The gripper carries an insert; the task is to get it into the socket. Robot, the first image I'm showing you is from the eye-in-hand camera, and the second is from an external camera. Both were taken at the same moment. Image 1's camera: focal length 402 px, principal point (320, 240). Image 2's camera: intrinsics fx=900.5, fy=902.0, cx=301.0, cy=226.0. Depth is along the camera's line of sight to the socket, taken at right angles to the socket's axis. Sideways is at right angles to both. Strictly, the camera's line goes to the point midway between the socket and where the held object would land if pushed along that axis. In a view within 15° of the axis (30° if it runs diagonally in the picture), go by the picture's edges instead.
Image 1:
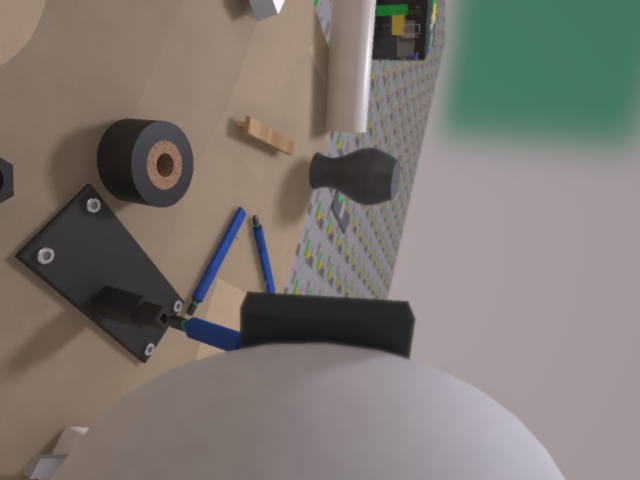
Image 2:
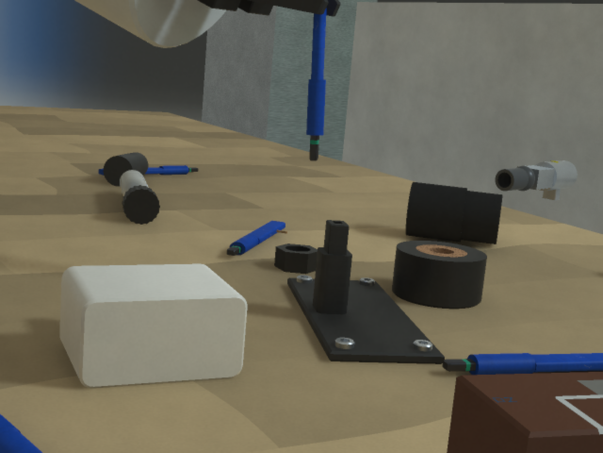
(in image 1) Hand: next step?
Turn the insert 21° counterclockwise, as seen from its back end. Move the insert 19.6 mm away from the camera. Then push it straight in.

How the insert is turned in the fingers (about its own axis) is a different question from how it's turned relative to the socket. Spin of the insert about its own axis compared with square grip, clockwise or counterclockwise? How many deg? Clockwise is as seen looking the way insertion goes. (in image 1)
Can't tell exactly from this view: probably between 11° clockwise and 24° counterclockwise. I'd look again from closer, or from another side.
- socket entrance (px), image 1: (164, 318)
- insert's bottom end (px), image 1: (170, 320)
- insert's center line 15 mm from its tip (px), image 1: (207, 332)
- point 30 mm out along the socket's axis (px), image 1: (229, 337)
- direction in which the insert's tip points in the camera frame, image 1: [-0.90, -0.18, 0.39]
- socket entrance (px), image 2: (337, 222)
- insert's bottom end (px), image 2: (313, 160)
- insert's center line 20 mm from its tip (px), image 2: (316, 103)
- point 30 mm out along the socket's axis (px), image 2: (346, 133)
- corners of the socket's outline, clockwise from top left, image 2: (332, 220), (340, 221), (343, 224), (334, 223)
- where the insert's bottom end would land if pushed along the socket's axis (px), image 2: (309, 210)
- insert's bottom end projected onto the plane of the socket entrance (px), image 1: (128, 308)

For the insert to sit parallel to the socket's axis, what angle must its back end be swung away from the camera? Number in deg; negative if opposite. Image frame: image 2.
-1
